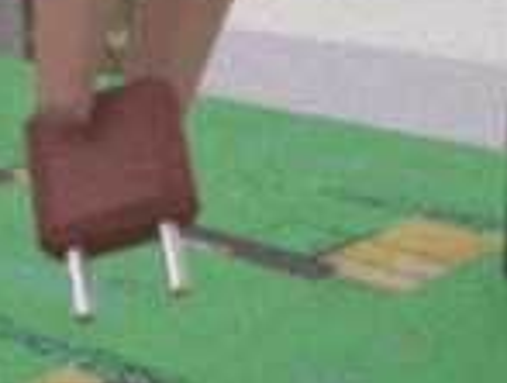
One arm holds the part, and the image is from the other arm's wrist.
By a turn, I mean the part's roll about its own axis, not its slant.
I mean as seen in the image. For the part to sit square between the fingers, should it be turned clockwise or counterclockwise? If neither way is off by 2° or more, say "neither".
Counterclockwise
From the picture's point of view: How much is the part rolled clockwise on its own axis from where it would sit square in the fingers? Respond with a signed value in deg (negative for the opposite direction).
22
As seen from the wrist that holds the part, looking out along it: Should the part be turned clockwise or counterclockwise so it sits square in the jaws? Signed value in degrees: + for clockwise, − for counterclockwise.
22
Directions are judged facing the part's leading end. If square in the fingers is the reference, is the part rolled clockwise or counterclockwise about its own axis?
Clockwise
